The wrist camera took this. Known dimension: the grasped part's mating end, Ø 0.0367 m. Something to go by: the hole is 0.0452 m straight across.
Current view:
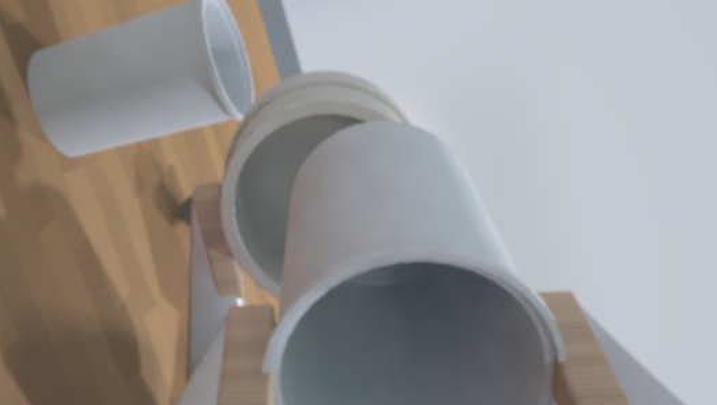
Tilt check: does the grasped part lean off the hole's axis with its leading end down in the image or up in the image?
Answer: Up
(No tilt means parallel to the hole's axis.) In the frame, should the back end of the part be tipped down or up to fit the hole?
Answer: up
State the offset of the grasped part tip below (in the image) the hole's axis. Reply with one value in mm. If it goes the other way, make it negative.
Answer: -8.2
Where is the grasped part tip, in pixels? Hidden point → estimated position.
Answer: [380, 208]
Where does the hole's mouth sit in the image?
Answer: [328, 209]
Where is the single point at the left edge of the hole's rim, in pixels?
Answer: [233, 209]
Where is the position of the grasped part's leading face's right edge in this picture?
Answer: [471, 208]
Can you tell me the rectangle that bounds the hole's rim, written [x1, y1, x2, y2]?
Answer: [233, 113, 423, 298]
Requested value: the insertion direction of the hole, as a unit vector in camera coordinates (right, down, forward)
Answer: [-0.01, -0.34, 0.94]
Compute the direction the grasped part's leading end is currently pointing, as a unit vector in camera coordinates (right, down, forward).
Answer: [-0.01, -0.48, 0.88]
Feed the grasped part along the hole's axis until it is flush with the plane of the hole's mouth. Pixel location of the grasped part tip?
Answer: [371, 175]
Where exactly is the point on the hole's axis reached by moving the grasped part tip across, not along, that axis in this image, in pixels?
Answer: [330, 247]
